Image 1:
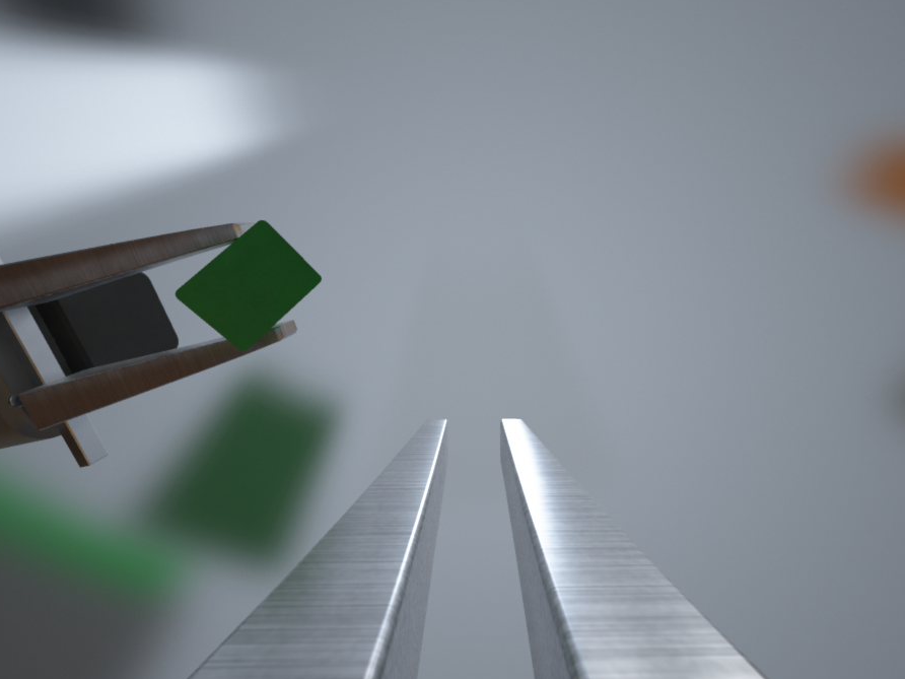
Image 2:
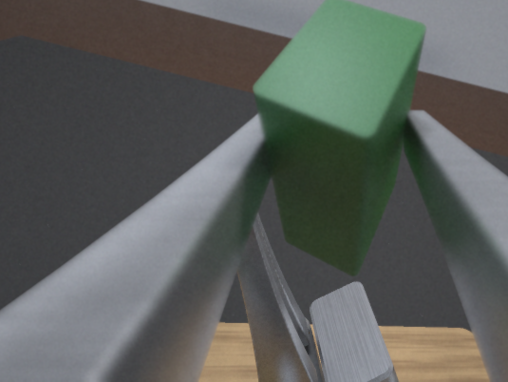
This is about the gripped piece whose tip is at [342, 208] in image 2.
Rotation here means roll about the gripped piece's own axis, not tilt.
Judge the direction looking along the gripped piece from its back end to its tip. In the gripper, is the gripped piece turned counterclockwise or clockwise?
clockwise
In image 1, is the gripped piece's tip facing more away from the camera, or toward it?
toward
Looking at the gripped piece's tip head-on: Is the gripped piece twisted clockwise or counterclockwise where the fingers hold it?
counterclockwise
